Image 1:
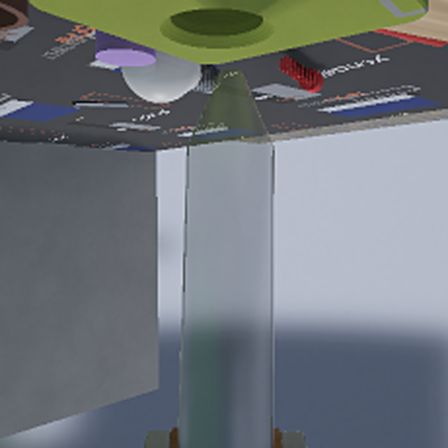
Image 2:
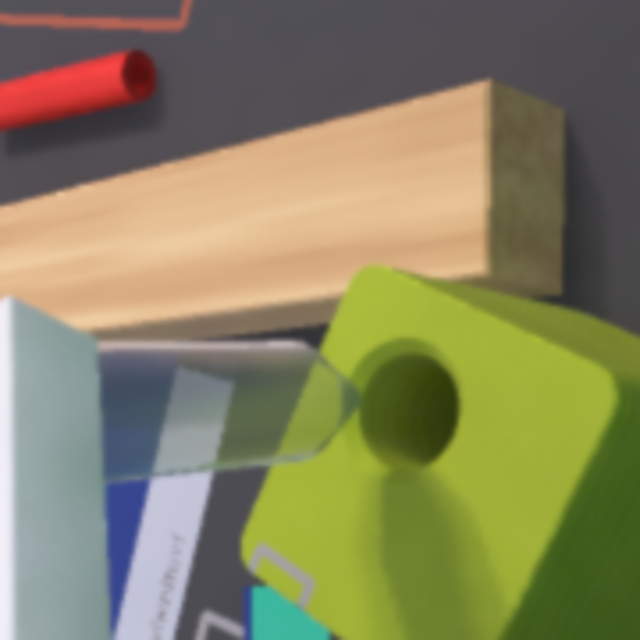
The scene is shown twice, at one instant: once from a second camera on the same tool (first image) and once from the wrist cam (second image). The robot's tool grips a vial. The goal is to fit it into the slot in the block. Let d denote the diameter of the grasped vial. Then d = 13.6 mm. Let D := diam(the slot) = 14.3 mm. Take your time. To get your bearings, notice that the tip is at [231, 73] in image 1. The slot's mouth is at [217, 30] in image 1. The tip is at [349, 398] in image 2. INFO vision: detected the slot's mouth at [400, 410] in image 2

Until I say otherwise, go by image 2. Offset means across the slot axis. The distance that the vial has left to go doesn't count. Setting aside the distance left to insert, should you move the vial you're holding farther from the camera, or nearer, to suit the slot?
Nearer
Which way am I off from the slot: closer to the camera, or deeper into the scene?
Deeper into the scene.
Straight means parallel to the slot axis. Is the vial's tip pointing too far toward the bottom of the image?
No
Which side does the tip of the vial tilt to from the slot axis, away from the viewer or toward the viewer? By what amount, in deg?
Away, 6°
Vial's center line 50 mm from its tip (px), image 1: [226, 402]
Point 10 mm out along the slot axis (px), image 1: [217, 95]
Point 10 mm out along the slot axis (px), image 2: [348, 404]
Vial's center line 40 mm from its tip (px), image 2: [128, 411]
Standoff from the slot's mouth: 0.0060 m
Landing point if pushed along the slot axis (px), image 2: [379, 402]
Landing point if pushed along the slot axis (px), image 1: [231, 35]
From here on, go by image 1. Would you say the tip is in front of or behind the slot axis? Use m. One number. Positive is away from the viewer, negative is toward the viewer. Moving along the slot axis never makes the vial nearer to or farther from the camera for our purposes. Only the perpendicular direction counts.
0.0023
